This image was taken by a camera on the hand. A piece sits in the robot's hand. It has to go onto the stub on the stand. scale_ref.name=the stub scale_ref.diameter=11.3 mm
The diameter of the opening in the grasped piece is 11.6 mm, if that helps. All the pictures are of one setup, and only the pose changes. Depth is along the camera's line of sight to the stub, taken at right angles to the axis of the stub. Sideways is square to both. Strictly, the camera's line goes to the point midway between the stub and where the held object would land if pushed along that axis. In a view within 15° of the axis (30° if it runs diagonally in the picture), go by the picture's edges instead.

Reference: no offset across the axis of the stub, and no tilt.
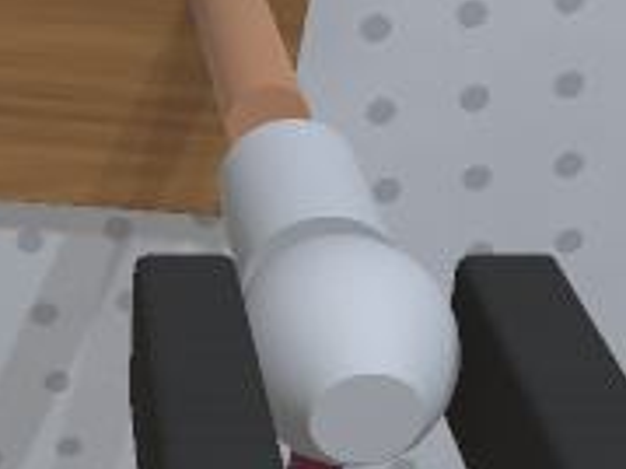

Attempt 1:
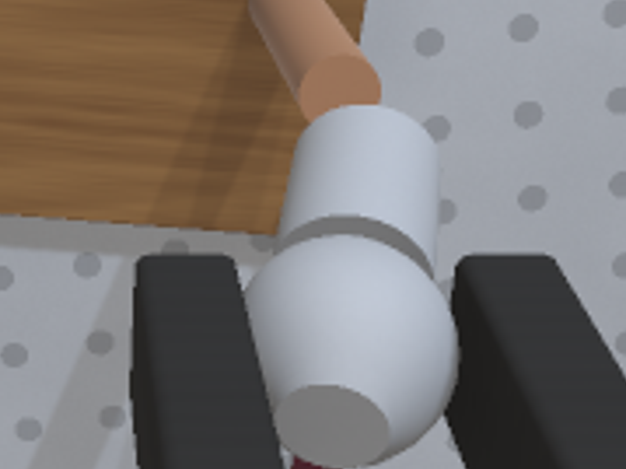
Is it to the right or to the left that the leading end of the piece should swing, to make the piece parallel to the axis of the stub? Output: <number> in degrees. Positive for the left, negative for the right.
20
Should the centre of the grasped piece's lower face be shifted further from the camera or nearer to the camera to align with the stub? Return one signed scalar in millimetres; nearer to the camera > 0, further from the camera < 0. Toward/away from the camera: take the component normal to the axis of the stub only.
0.8
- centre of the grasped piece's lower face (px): (366,164)

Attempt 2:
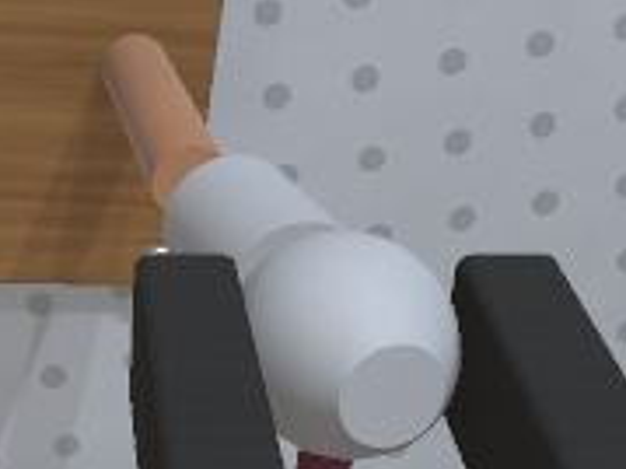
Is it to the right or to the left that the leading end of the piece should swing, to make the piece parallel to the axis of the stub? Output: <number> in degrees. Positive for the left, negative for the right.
-8
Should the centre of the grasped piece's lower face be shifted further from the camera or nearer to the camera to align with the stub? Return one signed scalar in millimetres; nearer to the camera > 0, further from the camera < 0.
-4.6
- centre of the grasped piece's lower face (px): (229,220)

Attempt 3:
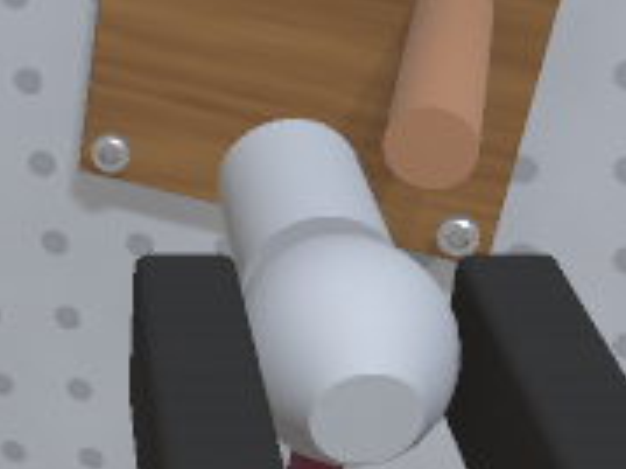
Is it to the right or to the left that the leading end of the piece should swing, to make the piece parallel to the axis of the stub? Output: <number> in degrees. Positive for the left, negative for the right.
-19
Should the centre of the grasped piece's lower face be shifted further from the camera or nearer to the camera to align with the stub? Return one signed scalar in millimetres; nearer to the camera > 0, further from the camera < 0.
7.2
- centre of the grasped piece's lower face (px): (287,180)

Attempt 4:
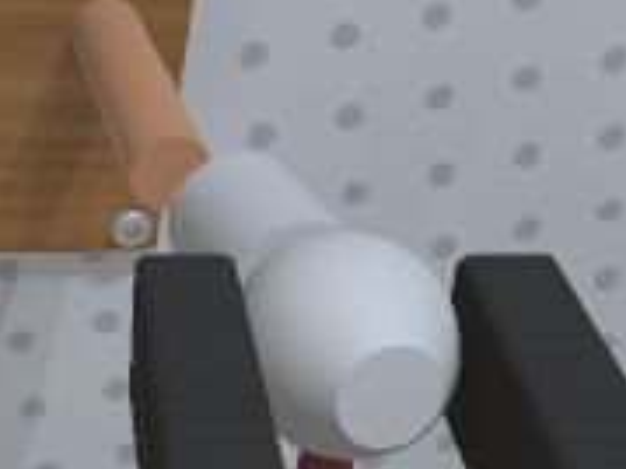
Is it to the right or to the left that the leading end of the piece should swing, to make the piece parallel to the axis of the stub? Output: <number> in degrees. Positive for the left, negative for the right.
-7
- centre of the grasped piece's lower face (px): (234,218)

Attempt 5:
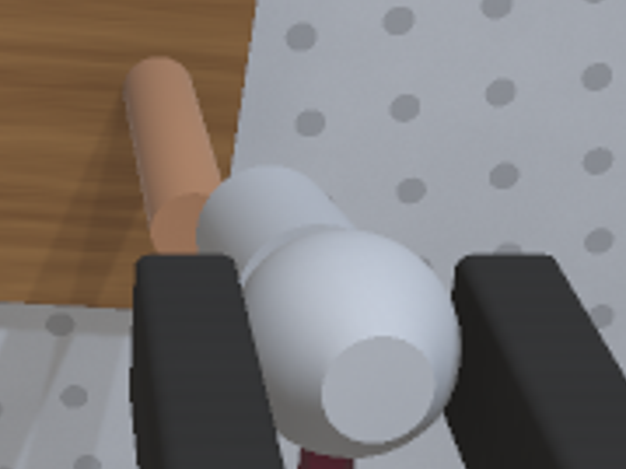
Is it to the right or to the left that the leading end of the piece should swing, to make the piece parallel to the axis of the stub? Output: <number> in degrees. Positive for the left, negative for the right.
-6
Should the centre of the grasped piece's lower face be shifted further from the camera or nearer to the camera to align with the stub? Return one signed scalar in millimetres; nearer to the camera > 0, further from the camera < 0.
-3.2
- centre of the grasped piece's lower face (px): (264,232)

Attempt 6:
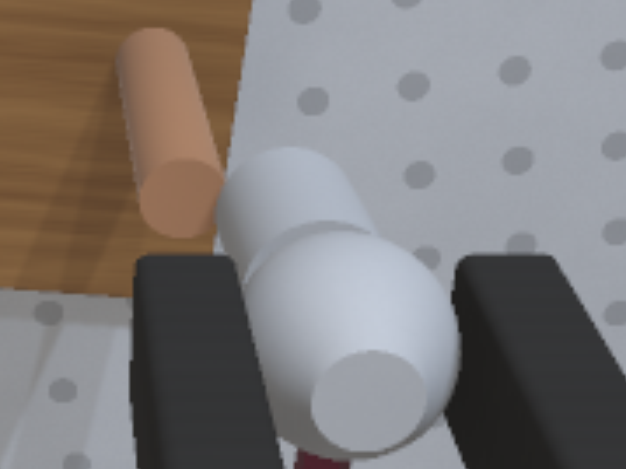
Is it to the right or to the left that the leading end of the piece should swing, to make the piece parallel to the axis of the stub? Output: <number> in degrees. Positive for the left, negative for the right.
-1
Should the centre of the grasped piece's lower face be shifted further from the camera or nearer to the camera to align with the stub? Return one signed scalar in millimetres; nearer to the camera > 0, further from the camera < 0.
5.3
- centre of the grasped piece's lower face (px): (285,212)

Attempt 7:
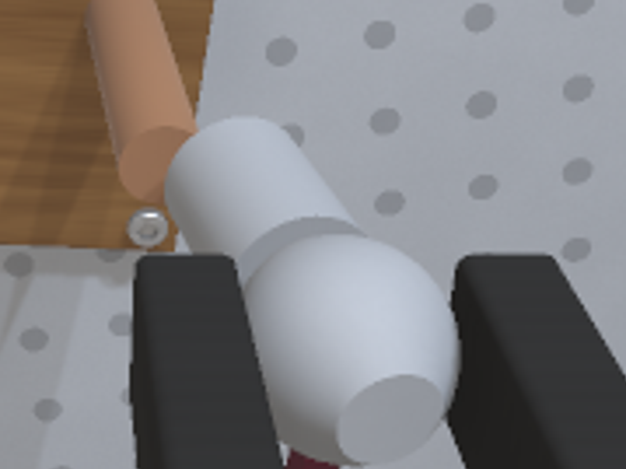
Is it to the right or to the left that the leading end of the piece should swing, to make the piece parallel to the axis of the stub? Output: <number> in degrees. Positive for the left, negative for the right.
-8
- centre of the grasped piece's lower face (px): (231,178)
